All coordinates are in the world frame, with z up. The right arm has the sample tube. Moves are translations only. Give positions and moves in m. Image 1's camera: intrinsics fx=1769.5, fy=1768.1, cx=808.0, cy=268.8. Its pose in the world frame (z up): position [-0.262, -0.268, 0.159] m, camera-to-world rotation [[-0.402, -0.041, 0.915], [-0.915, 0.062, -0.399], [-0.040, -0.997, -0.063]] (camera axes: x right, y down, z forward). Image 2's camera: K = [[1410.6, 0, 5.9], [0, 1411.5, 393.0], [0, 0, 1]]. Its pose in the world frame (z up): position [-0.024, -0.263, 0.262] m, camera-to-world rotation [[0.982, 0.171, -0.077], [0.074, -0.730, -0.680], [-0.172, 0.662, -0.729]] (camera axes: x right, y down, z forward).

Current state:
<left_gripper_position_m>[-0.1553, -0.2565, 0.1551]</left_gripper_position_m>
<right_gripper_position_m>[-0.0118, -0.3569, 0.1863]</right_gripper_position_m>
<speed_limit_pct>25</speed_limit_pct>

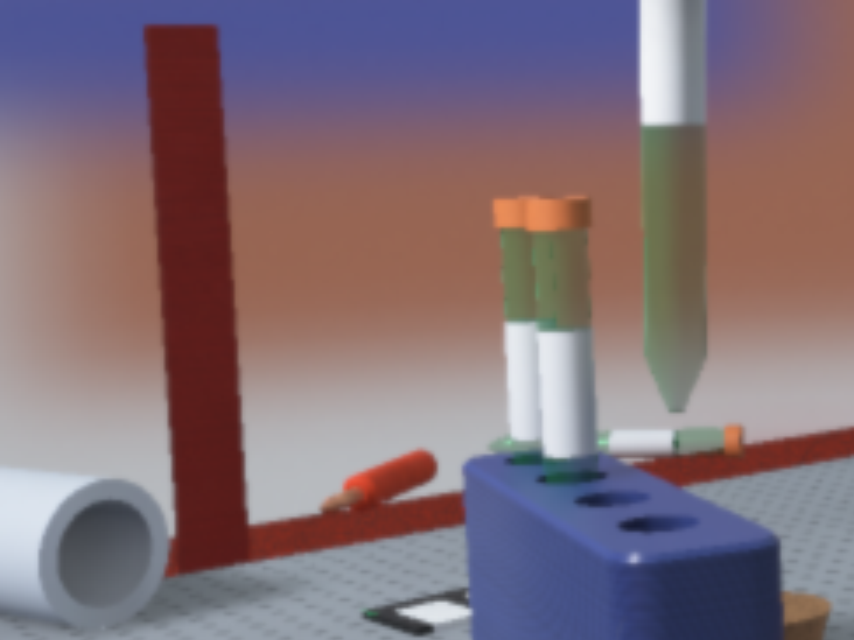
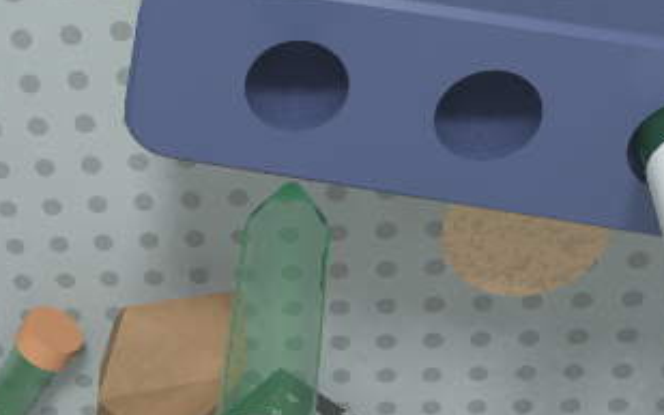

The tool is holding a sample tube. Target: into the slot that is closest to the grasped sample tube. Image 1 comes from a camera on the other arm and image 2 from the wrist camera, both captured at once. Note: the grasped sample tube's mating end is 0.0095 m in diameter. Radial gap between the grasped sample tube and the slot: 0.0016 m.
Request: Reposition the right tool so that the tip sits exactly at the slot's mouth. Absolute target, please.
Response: [-0.0125, -0.3530, 0.1696]
